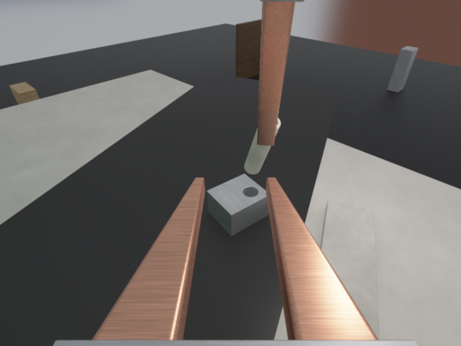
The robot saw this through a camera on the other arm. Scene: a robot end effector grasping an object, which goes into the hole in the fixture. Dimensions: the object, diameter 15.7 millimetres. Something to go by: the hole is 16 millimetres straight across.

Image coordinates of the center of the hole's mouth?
[250, 191]

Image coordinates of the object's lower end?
[252, 167]

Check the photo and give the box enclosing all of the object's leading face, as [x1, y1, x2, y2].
[244, 160, 260, 174]

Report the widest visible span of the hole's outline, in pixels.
15

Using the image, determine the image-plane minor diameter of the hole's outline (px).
10

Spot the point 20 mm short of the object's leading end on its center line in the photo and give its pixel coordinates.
[256, 155]

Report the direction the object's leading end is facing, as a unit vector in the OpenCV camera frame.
[-0.16, 0.50, 0.85]

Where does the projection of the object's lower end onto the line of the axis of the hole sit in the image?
[251, 165]

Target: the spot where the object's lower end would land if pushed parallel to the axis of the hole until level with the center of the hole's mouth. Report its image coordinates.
[250, 193]

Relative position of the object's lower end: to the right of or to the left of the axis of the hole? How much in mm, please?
0.5 mm right

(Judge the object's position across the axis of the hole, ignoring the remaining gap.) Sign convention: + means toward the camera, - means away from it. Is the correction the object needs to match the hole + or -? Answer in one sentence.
The correction is -.

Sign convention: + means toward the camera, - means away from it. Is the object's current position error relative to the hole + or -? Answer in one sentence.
The error is +.

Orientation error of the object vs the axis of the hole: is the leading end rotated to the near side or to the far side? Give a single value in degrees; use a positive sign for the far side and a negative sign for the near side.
21

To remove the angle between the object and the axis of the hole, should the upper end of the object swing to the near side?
no

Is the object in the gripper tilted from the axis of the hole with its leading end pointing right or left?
left

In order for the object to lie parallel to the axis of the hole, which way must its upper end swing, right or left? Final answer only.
left
